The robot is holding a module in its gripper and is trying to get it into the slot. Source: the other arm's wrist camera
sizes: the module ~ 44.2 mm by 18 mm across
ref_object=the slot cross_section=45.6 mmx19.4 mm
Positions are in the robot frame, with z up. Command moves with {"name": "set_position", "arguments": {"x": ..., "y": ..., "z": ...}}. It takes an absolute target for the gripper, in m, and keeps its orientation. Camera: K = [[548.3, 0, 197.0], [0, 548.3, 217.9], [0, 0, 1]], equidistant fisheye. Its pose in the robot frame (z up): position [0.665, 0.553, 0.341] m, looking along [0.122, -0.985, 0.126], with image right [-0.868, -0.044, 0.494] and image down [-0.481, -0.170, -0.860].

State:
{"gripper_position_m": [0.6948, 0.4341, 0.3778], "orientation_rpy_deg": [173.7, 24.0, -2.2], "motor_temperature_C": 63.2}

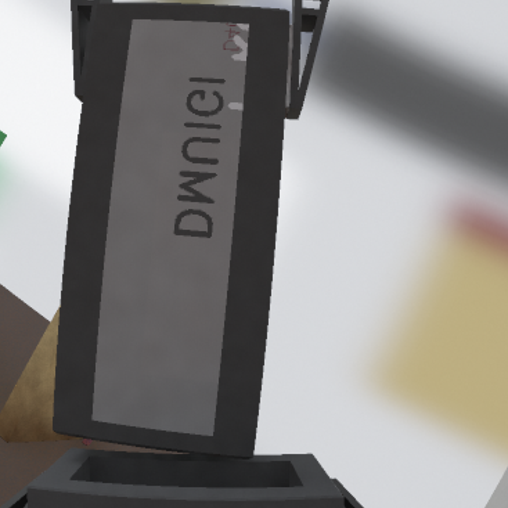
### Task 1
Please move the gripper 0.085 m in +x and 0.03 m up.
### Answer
{"name": "set_position", "arguments": {"x": 0.7798, "y": 0.4341, "z": 0.4078}}
